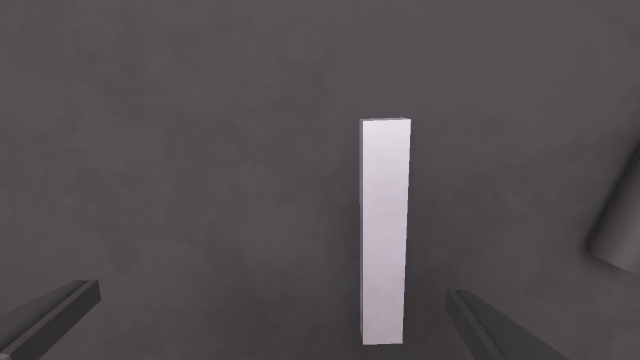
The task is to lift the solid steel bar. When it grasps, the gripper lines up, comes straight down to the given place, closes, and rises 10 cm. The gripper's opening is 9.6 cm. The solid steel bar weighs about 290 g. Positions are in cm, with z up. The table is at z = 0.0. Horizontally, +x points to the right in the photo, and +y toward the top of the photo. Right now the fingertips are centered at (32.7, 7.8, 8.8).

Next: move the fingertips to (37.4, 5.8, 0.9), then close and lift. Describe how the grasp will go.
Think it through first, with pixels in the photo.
Open fingertips: (292, 236) and (471, 241)
Their height above the table: 0.9 cm
Way in: clear.
The fingers overlap it by 0.4 cm from their tips.
Width at the pads: 2.2 cm
Once gripped, the pads press on it head-on.
Weight: about 290 g
Center of mass: (382, 237), 0.0 cm horizontally from the middle of where it's gripped
The pads can hold that.
Answer: It's held firmly, and lifts cleanly.

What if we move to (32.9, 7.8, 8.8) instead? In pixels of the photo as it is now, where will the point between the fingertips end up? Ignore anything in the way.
(279, 293)

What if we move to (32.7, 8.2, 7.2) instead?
(280, 255)

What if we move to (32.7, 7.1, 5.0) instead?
(287, 253)

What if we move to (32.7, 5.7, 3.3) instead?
(291, 263)
